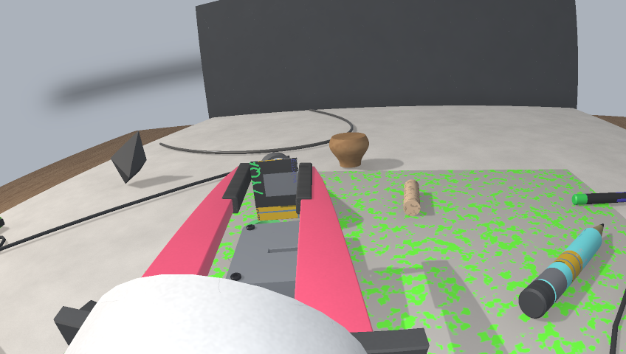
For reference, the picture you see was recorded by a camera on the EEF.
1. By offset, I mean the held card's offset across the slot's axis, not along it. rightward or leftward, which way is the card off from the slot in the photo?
leftward

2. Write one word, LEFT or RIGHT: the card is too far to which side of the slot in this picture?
LEFT

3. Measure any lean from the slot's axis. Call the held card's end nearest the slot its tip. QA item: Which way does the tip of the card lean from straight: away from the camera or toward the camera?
The tip leans 2° toward the camera.

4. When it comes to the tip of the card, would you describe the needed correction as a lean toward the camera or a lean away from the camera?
Away
